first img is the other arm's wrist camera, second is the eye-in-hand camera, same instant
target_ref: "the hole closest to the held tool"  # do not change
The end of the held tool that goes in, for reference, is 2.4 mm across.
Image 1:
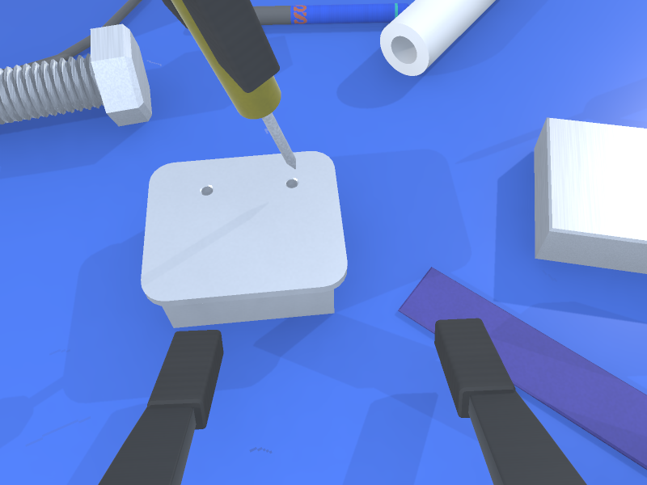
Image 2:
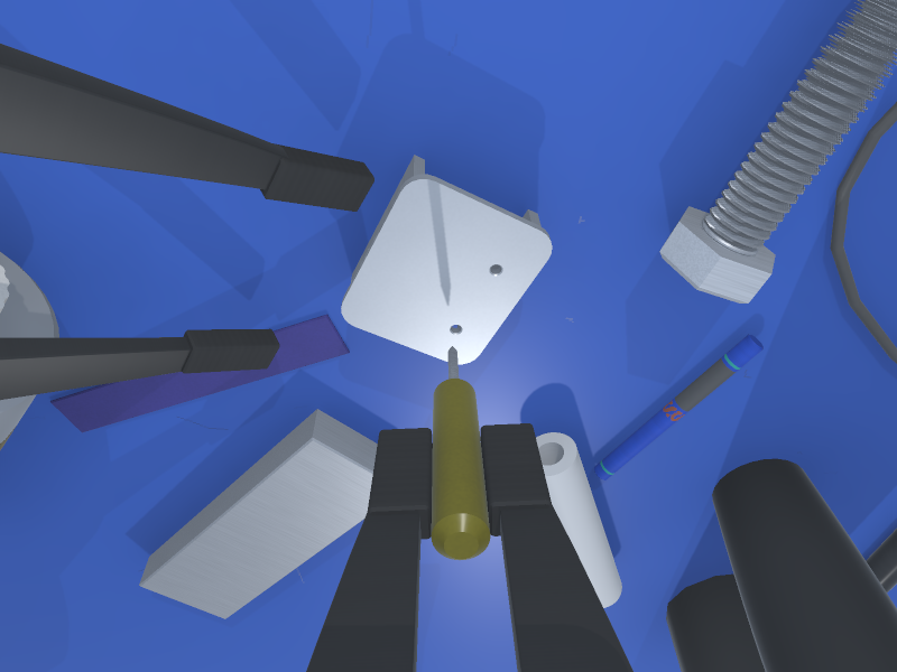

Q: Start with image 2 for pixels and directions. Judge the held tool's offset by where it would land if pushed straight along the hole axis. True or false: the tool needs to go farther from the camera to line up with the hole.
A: False

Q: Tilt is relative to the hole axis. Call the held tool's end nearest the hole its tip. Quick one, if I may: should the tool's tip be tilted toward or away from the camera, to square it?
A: Toward

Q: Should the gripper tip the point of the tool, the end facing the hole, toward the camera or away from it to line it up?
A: Toward the camera

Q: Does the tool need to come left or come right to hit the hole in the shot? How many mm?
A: Right, 1 mm

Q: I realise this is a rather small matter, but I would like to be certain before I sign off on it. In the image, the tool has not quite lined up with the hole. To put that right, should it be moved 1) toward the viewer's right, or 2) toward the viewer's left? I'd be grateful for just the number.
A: 1
